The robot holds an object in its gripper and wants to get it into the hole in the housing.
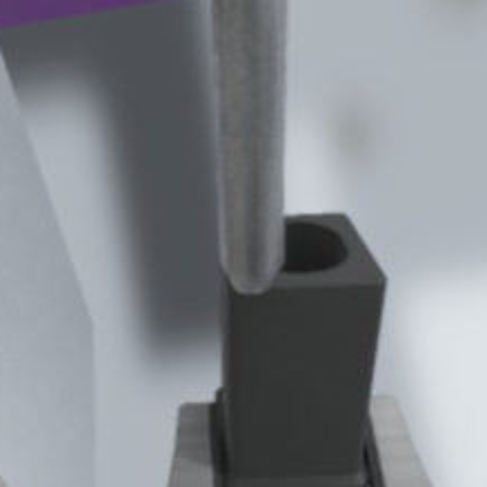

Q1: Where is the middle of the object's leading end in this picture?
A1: (250, 282)
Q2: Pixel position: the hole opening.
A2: (294, 244)
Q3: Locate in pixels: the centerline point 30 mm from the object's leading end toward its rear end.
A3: (248, 41)
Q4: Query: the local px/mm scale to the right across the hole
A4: 6.6
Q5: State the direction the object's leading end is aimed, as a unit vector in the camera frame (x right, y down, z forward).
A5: [0.06, 0.87, 0.49]
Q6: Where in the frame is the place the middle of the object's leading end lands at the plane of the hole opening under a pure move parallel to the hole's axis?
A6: (250, 283)
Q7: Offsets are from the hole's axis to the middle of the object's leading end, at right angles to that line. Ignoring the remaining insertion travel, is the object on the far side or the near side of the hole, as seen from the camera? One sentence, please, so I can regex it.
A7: It is on the near side.
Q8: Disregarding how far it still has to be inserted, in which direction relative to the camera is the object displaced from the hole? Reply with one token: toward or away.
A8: toward
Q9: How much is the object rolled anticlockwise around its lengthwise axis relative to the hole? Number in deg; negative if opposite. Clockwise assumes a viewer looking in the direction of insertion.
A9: +1
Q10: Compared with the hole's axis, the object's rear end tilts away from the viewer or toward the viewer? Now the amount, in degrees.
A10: Away, 2°
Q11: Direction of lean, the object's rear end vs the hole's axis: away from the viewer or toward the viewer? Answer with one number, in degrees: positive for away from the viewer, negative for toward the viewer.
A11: +2
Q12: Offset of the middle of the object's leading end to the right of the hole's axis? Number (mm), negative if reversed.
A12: -6.0
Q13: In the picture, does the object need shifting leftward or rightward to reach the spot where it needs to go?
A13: It needs shifting rightward.
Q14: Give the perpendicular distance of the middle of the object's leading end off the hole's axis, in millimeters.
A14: 14.4 mm
